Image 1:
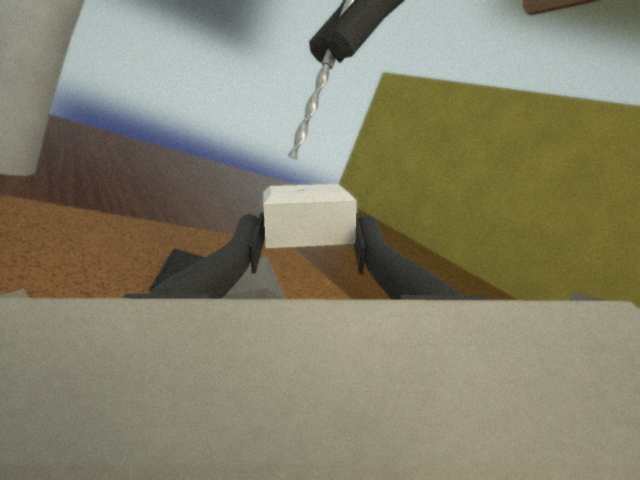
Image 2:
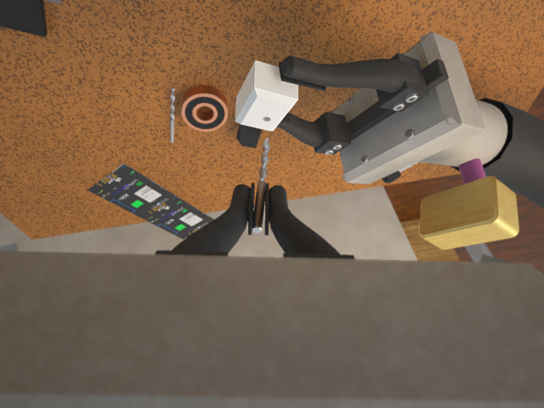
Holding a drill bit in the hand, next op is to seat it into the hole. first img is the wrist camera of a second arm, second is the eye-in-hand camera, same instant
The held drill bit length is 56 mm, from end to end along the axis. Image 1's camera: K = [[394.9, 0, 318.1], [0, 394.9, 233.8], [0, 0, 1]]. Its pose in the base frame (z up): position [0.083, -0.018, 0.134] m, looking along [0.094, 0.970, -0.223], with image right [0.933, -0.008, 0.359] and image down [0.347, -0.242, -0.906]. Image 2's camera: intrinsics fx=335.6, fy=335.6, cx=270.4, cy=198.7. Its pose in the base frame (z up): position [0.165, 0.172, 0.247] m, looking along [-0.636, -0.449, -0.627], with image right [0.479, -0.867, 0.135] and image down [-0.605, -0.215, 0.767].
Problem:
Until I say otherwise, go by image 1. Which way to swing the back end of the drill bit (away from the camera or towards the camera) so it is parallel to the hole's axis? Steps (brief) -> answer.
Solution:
If it were straight, the drill bit would be seen about 85° from end-on
It's seen about 99° from end-on
Its back end leans 99 - 85 = 14° away from the camera, so its leading end points towards the camera
Final answer: Towards
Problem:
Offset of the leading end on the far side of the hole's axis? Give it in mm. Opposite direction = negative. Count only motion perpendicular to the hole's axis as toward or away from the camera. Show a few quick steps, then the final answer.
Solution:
Image 1: leading end at (292, 157), hole at (298, 190)
Image 2: leading end at (267, 141), hole at (266, 119)
Let g be the gap along the axis, d the offset away from image 1's camera, and s the offset to the right in image 1
s ≈ -1.6 mm
In image 1 it looks 10.2 mm out along the axis: 0.99 g + 0.17 d = 10.2
In image 2 it looks 0.9 mm across the axis (right is positive): -0.91 d + 0.42 s = 0.9
Solving: g = 10.6 mm, d = -1.7 mm
Final answer: -1.7
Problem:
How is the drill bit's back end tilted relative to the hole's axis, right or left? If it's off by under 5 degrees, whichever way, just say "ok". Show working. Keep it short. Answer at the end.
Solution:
Leading end at (292, 157)
30 mm back along its center line: (326, 68)
If it were straight, that would be at (289, 53)
The difference has a component of 37.5 px right
At about 3.29 px/mm, that's 37.5 / 3.29 = 11.4 mm
Its back end leans asin(11.4 / 30) = 22° that way, so its leading end points left
Final answer: Right
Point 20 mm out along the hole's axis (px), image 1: (296, 126)
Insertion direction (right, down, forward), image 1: [0.01, 0.96, 0.28]
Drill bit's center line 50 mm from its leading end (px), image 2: (257, 218)
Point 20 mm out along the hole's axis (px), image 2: (265, 157)
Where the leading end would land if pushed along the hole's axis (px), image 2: (267, 122)
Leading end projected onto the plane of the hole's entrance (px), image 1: (293, 191)
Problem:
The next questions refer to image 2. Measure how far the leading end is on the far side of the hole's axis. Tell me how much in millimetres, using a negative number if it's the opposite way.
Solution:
+2.2
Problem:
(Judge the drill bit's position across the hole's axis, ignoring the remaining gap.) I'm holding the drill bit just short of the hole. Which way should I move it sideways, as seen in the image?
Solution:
Left.
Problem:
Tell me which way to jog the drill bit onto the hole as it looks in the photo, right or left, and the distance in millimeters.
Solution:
Left, 0.9 millimeters
